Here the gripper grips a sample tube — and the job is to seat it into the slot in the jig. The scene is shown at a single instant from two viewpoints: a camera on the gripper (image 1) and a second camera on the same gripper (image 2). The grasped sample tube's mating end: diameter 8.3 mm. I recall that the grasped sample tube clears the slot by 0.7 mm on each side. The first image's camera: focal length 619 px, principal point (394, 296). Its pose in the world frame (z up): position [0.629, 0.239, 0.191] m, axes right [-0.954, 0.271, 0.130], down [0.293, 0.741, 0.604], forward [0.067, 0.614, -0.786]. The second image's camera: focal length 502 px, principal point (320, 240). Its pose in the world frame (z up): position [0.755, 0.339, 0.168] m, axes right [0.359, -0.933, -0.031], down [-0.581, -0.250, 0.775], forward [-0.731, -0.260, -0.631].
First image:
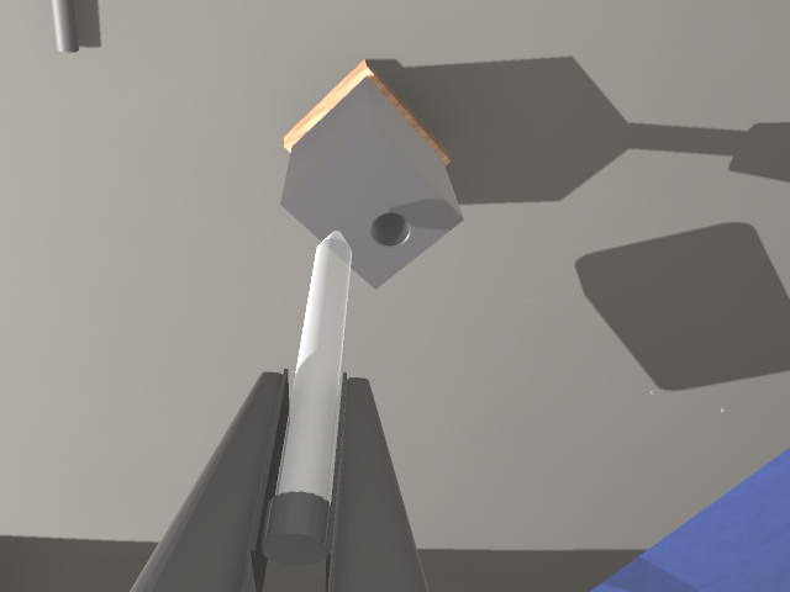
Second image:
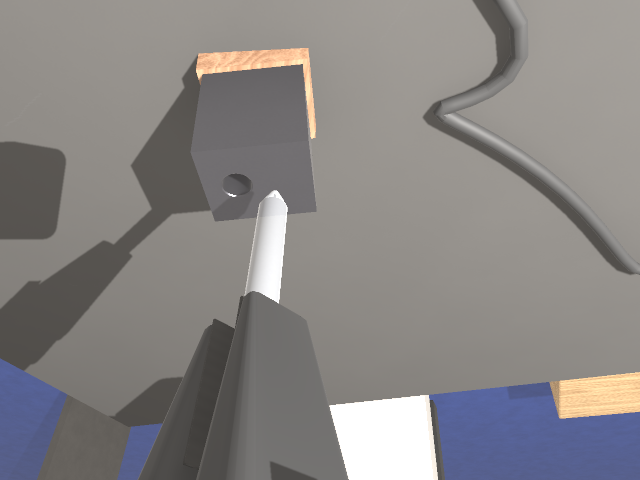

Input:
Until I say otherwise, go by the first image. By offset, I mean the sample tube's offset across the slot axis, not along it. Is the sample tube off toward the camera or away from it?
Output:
toward

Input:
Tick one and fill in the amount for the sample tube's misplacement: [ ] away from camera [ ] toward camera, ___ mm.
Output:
Toward camera, 5.9 mm

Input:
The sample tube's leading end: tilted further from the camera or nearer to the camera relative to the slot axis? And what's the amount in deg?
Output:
nearer, 8.4°

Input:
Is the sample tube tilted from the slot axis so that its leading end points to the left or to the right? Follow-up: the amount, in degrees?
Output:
right, 4.5°

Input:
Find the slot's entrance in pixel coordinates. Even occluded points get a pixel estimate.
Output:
(390, 230)

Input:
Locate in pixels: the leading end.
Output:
(336, 234)

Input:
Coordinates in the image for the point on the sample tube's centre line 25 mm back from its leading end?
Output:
(327, 303)

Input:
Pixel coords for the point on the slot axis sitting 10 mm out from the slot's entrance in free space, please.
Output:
(393, 248)

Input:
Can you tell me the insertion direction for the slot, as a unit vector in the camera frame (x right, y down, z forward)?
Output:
[-0.07, -0.55, 0.83]

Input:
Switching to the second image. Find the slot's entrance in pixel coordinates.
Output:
(236, 185)

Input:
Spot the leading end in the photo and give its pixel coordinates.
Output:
(275, 193)

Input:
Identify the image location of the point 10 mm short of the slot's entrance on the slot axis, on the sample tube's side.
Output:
(235, 207)

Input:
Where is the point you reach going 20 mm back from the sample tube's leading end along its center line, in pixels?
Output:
(269, 237)

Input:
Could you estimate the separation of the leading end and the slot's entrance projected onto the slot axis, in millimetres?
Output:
11.9 mm

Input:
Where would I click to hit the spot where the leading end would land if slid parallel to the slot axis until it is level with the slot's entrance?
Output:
(274, 166)

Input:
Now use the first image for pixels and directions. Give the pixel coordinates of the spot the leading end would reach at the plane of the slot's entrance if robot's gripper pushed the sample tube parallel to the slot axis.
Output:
(337, 212)
